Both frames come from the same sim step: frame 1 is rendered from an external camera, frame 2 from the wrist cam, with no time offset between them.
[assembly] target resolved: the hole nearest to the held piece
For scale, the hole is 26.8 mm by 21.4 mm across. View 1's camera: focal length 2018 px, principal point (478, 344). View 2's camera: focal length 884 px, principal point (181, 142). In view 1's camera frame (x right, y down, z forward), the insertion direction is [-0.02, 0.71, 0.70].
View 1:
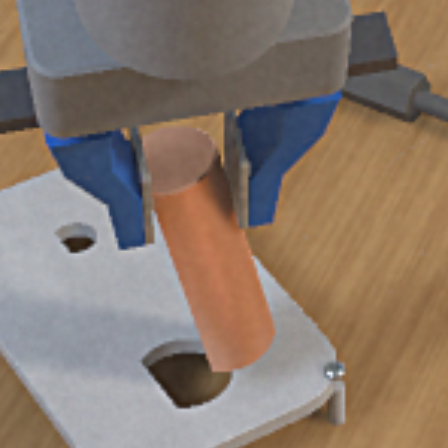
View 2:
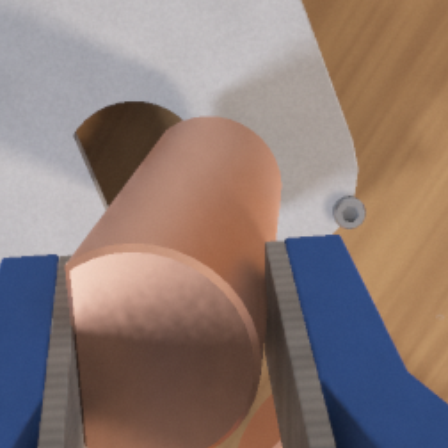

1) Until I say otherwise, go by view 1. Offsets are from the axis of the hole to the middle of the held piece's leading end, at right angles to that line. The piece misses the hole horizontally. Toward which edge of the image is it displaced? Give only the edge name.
right
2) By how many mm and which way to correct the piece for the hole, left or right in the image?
13.6 mm left
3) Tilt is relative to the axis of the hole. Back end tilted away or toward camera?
toward
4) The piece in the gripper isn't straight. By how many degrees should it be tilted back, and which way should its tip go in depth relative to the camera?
2.2°, tip toward the camera
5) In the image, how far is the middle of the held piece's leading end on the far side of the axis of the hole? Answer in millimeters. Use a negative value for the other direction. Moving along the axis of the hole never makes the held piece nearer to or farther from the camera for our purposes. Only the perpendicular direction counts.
0.8
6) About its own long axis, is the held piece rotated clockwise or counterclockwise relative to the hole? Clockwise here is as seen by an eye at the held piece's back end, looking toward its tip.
clockwise
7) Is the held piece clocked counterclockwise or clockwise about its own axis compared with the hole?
clockwise
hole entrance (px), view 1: (184, 373)
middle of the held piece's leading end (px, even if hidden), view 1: (230, 338)
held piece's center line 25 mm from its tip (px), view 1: (208, 276)
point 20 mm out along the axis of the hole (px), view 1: (178, 320)
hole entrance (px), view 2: (134, 171)
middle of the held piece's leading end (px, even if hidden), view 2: (210, 184)
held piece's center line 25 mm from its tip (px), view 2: (192, 229)
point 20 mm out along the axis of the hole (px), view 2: (132, 198)
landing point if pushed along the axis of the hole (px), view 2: (206, 171)
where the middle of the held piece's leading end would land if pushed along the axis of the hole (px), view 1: (233, 366)
